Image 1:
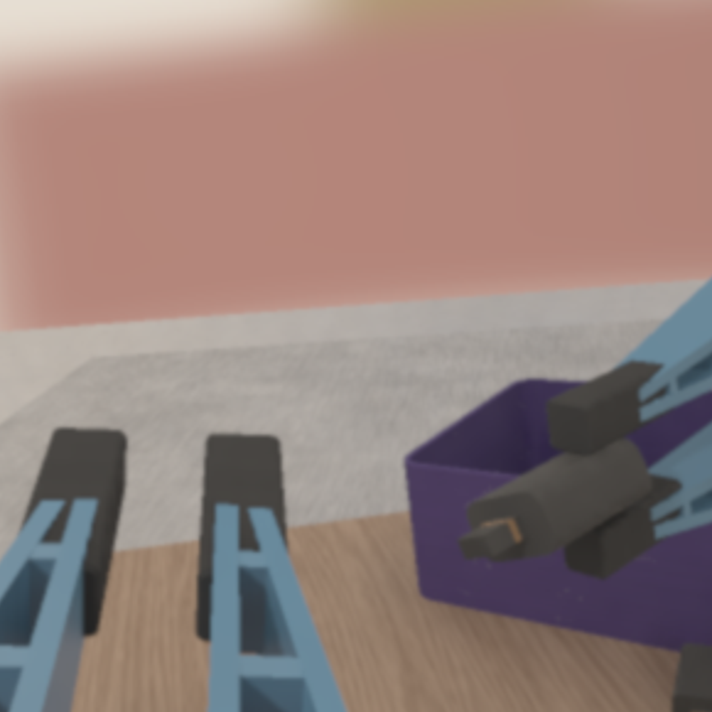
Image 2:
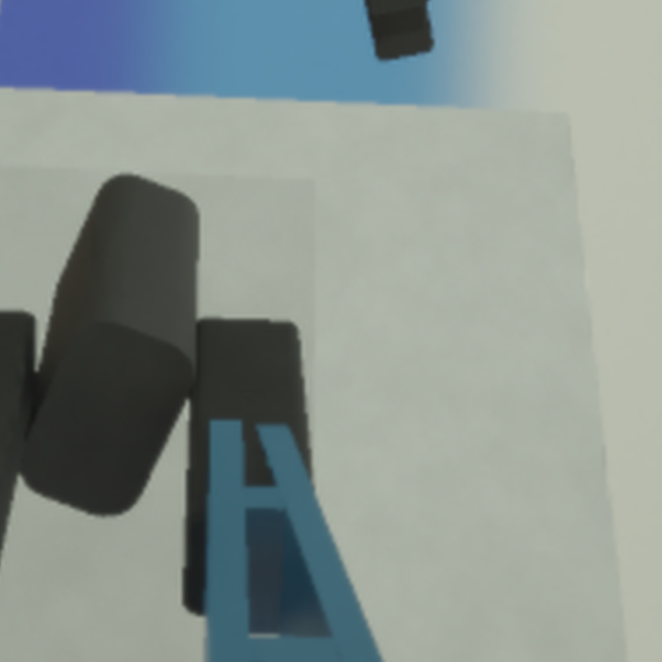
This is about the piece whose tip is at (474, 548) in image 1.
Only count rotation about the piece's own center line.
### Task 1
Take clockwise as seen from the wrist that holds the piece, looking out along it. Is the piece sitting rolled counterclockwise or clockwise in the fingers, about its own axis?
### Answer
Clockwise

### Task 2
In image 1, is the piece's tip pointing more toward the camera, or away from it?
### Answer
Toward
